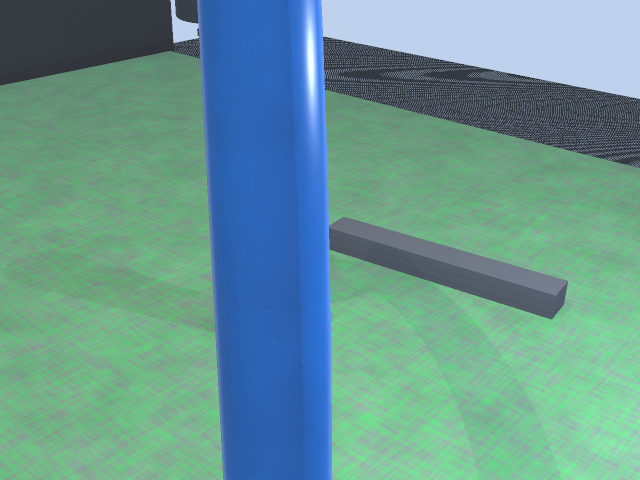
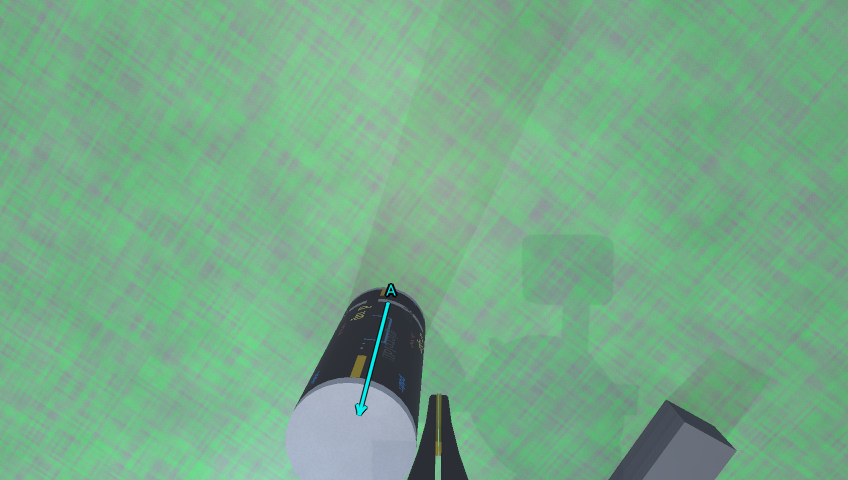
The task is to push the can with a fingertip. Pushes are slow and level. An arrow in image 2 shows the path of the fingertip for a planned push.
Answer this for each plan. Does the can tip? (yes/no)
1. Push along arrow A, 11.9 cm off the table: yes
